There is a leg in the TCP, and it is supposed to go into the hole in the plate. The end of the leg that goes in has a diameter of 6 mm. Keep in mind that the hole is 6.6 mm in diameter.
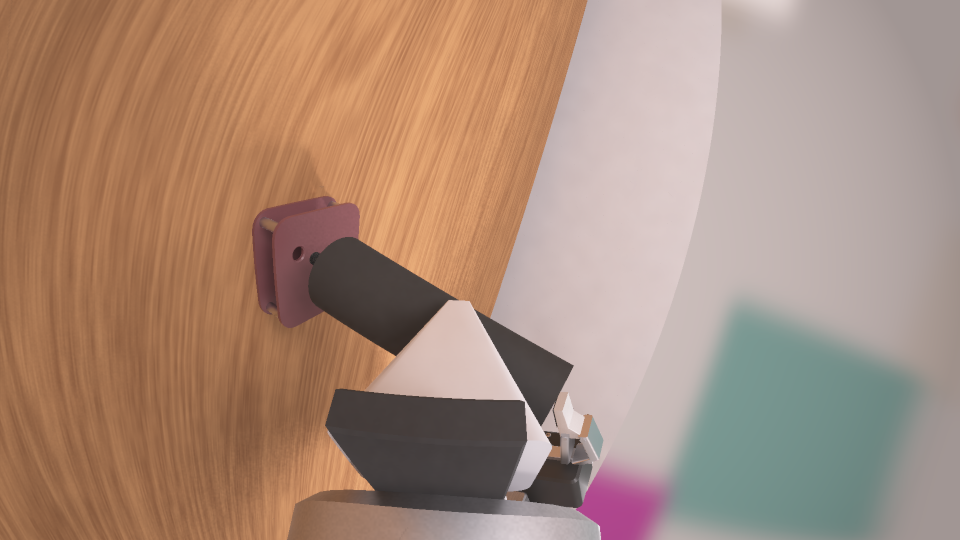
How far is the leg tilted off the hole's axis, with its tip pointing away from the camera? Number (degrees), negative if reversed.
+1.2

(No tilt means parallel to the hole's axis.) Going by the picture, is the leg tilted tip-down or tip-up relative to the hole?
tip-up

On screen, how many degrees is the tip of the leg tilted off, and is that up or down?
6.0°, up

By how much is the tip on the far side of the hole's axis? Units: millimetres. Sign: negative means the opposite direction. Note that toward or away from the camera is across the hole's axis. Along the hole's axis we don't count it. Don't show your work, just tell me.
-1

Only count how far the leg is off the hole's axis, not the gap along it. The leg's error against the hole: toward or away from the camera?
Toward

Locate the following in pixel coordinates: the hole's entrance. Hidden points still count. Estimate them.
(298, 254)

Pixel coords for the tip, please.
(314, 257)

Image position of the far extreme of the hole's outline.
(303, 256)

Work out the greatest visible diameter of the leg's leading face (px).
13 px

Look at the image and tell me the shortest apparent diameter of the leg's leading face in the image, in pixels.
9 px

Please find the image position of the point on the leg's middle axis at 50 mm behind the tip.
(400, 311)

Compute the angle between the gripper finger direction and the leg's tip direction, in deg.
59.6 degrees

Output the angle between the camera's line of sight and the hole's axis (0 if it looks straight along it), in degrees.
43.5 degrees

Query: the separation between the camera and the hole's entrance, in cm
16.6 cm

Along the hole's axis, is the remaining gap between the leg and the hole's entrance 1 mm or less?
No

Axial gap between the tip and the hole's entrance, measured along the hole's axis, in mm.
12 mm

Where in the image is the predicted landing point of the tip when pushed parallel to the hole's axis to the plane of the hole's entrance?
(298, 250)
